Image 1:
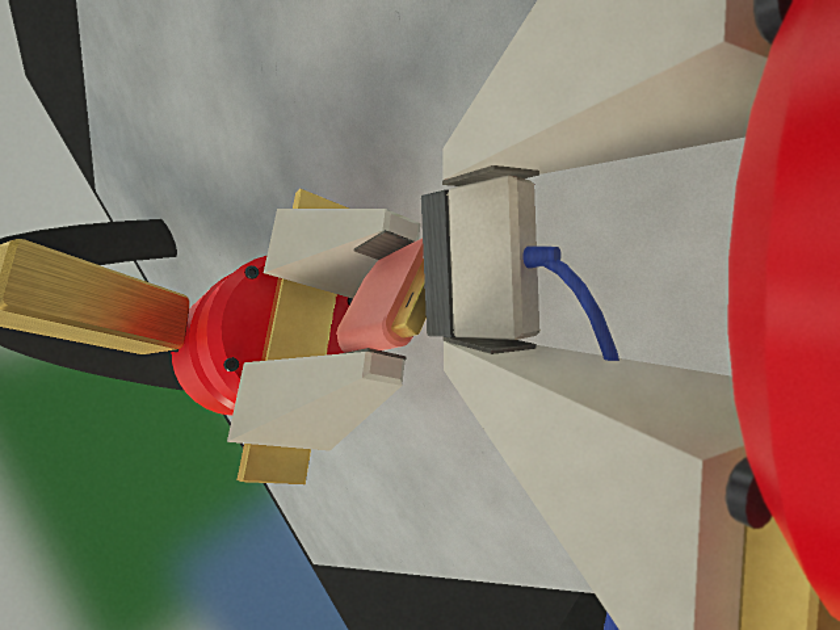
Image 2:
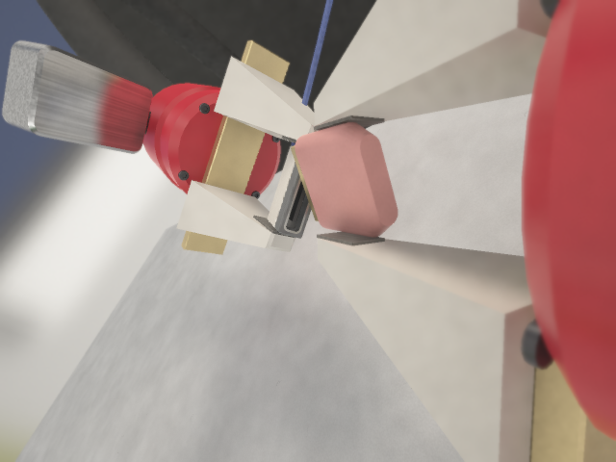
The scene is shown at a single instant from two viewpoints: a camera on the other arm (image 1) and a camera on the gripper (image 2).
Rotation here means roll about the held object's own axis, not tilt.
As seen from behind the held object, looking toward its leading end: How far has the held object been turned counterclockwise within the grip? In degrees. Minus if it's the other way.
+19.5
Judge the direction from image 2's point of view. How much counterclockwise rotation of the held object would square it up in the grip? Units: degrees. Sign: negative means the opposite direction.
-19.5
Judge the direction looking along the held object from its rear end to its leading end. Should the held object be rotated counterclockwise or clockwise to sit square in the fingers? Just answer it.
clockwise
